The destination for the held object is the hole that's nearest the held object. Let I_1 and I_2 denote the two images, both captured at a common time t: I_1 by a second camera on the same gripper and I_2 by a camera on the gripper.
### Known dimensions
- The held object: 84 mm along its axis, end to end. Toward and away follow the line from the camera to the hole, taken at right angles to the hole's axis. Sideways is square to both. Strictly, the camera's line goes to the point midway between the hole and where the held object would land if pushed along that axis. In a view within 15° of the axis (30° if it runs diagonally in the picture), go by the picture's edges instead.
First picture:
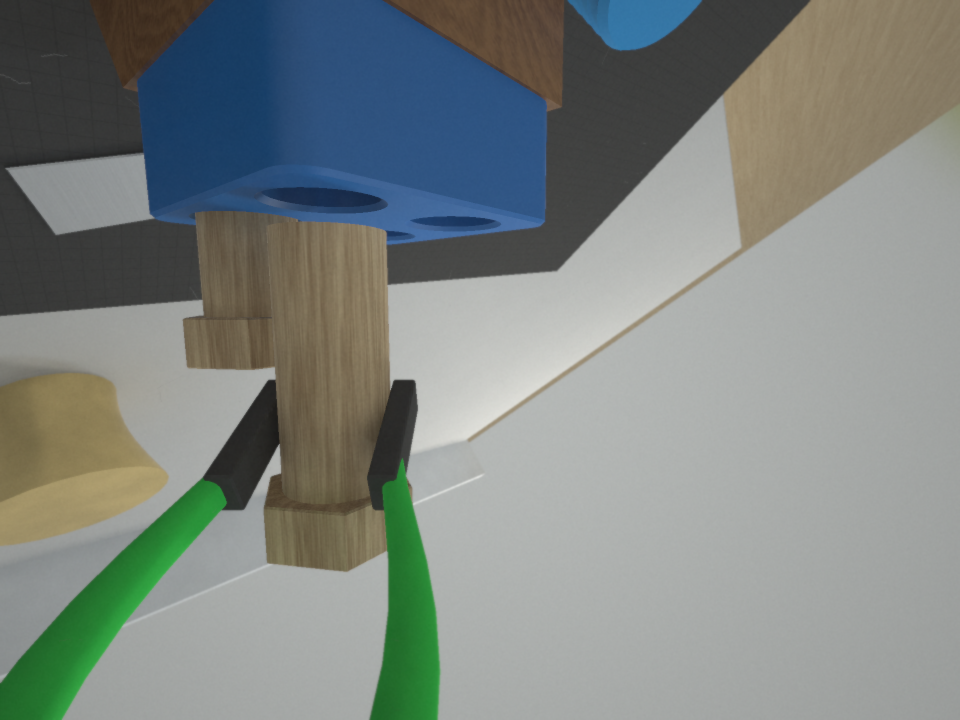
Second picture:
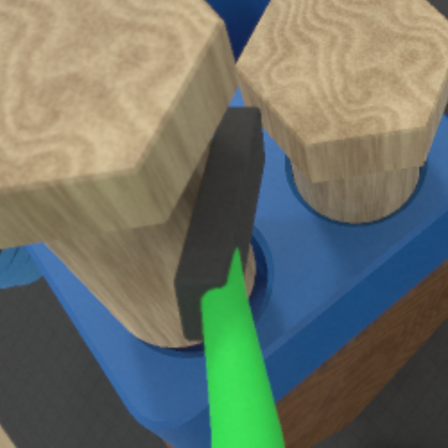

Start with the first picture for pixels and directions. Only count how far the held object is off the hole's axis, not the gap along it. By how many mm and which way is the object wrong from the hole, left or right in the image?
1 mm right
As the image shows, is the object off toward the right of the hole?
Yes
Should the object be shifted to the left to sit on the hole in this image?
Yes
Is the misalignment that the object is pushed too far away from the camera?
No
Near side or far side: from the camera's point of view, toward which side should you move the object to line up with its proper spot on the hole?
Far side
